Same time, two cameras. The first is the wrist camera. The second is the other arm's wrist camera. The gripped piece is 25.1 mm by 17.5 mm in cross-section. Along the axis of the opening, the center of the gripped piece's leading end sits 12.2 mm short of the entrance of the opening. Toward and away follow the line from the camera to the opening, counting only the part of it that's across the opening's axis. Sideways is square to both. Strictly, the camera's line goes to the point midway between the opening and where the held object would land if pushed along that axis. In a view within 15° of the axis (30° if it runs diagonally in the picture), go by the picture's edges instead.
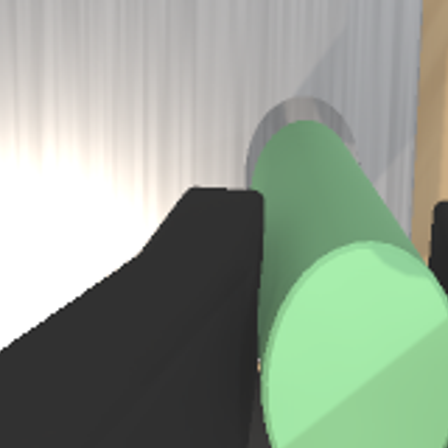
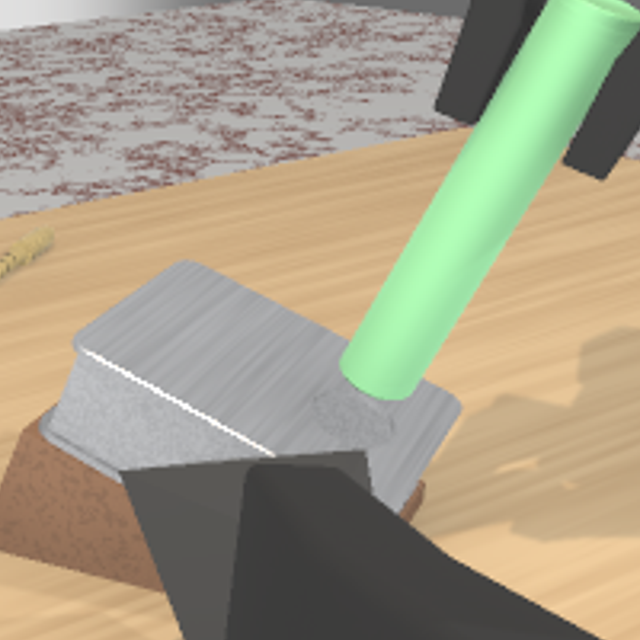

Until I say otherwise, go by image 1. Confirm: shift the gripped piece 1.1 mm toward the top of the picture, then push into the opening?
No. Tilt the gripped piece's rear end 2° left, pivoting on its leading end. Then make that move, and push it straight in.
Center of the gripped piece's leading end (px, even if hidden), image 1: [303, 195]
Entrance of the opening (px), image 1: [302, 174]
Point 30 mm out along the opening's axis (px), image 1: [306, 214]
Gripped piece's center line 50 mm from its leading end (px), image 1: [327, 270]
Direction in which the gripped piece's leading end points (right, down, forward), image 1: [-0.07, -0.18, 0.98]
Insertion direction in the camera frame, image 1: [-0.03, -0.21, 0.98]
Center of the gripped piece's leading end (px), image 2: [375, 376]
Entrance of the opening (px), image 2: [353, 417]
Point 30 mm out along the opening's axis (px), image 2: [413, 309]
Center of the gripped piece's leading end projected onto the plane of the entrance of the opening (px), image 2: [352, 418]
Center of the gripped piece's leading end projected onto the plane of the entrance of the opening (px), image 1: [302, 180]
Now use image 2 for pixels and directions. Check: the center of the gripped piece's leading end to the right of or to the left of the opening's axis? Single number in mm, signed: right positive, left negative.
-0.1
